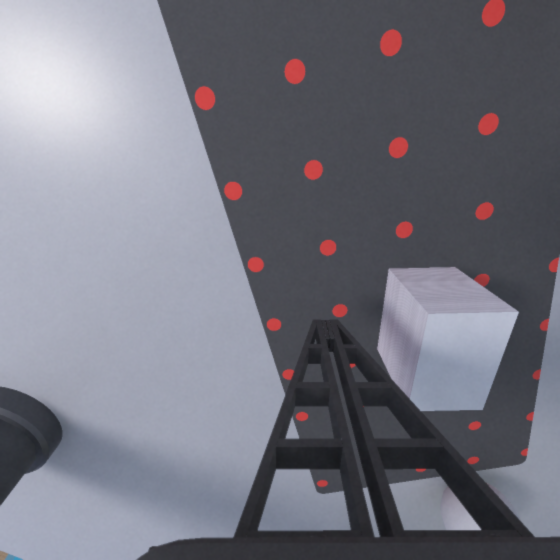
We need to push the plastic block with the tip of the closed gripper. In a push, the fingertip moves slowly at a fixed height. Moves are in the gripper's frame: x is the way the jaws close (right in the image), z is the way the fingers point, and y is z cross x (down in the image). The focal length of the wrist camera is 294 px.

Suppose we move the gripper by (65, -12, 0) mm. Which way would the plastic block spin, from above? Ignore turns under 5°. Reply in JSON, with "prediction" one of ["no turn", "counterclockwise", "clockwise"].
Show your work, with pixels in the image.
The push goes from (324, 326) to (449, 307).
In the image, it goes mostly right.
The center of mass is at (432, 334). Projected to the push's height, it's at (450, 356).
The push's line passes above the center of mass.
Pushing right, above the center of mass, turns it clockwise.
Answer: {"prediction": "clockwise"}

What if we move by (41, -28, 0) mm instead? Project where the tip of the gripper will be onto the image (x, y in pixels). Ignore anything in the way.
(408, 280)

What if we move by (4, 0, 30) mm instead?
(324, 300)

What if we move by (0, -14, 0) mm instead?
(327, 303)

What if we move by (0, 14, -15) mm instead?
(327, 366)

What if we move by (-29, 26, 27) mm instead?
(272, 336)

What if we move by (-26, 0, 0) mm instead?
(276, 326)

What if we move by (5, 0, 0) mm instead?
(333, 326)
